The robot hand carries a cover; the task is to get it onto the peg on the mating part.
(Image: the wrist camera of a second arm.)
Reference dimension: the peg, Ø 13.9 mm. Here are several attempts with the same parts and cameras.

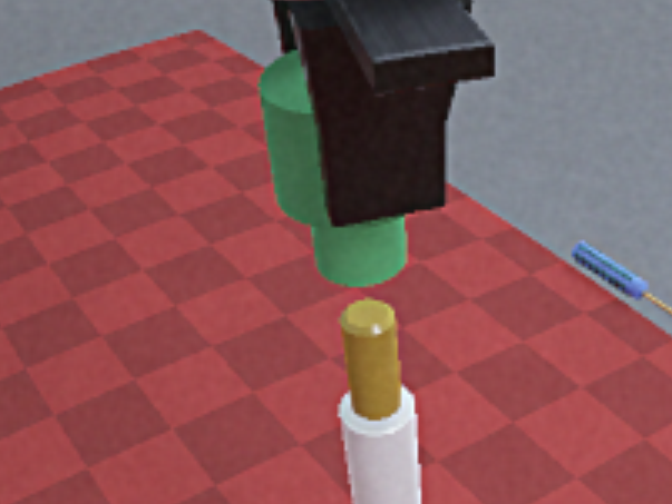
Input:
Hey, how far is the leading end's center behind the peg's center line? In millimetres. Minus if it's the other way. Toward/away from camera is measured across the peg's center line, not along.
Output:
0
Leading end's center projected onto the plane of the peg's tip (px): [366, 313]
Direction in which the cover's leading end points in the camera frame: [0.03, 0.64, 0.77]

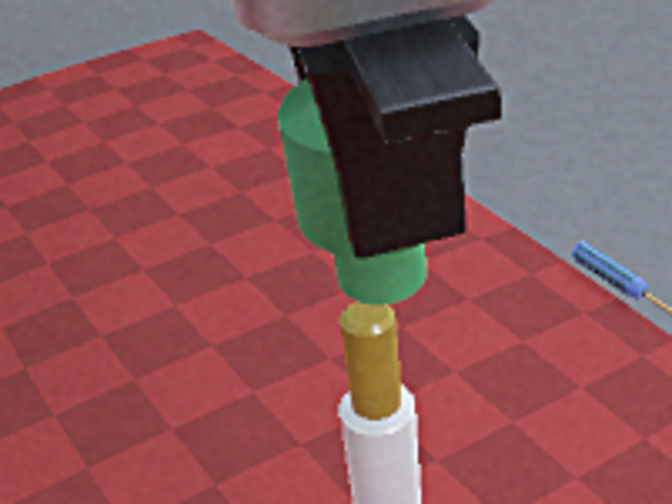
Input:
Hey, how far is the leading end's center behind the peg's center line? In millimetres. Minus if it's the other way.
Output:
1
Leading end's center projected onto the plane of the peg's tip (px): [384, 308]
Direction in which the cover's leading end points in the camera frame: [0.05, 0.58, 0.82]
